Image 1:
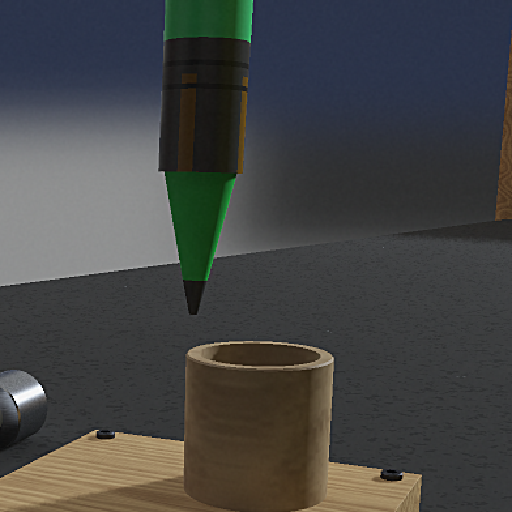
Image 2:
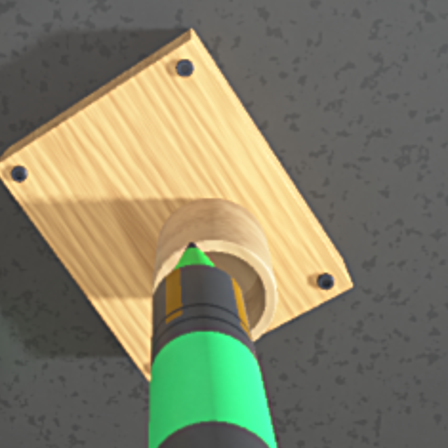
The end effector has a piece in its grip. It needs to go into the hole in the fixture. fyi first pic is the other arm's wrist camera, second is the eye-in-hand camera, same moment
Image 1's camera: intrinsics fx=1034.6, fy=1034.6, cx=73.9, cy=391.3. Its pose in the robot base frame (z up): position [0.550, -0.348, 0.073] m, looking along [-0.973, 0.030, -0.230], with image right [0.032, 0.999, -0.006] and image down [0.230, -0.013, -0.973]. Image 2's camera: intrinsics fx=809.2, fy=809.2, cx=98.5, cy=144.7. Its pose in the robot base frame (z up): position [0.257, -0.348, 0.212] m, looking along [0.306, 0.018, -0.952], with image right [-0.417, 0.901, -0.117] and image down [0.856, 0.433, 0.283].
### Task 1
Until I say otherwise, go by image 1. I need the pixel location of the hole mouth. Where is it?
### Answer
x=259, y=354
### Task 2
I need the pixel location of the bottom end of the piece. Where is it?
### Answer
x=193, y=314
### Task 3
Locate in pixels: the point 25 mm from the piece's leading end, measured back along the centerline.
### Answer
x=199, y=198
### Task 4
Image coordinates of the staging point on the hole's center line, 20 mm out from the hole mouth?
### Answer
x=262, y=258
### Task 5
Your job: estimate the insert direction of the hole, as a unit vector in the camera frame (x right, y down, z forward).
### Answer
[0.01, 0.97, 0.23]
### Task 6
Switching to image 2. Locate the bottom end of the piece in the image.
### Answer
x=191, y=245
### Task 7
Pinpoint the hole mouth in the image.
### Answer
x=213, y=298
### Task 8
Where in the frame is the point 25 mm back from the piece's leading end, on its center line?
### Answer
x=196, y=293
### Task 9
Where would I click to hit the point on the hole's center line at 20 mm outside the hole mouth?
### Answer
x=215, y=340
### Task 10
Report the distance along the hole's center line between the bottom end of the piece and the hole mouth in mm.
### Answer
7 mm
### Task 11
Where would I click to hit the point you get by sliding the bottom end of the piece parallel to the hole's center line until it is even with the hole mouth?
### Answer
x=192, y=234
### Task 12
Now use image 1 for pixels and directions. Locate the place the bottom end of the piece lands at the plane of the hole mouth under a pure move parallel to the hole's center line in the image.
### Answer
x=192, y=343
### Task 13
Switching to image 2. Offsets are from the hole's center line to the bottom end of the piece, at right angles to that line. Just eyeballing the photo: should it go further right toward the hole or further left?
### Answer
It should go further right.
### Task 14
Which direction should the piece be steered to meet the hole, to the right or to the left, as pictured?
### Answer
It should be steered to the right.
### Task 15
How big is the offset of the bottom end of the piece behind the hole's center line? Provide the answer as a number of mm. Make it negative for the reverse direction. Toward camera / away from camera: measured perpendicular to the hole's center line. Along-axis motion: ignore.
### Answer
-17
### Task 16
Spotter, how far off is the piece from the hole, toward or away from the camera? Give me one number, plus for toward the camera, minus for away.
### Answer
+17 mm
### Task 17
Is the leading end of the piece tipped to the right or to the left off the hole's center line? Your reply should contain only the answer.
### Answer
Left
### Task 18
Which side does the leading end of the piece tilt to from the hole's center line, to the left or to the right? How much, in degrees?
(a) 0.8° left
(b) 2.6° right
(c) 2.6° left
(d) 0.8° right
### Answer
c
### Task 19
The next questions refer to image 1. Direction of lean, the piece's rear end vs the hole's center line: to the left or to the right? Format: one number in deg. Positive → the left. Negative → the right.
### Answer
-1.6
